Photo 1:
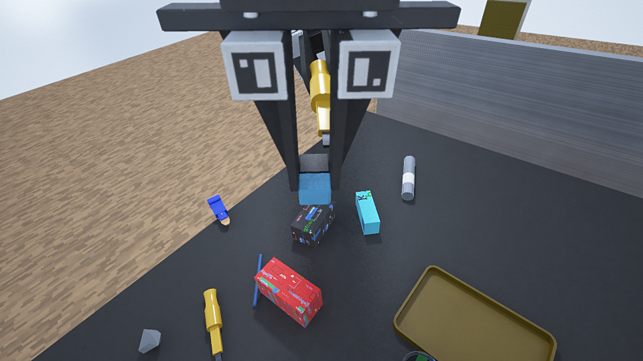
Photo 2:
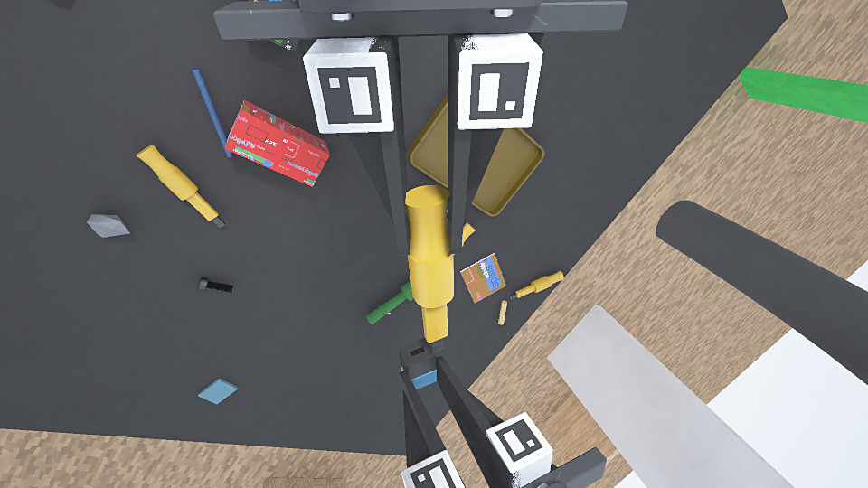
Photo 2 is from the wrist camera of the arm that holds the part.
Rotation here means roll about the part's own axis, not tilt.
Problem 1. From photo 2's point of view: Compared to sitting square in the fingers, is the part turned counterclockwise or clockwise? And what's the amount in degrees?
Counterclockwise, 21.9 degrees
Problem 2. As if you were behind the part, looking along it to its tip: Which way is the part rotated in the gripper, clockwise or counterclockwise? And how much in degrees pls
Counterclockwise, 21.9 degrees
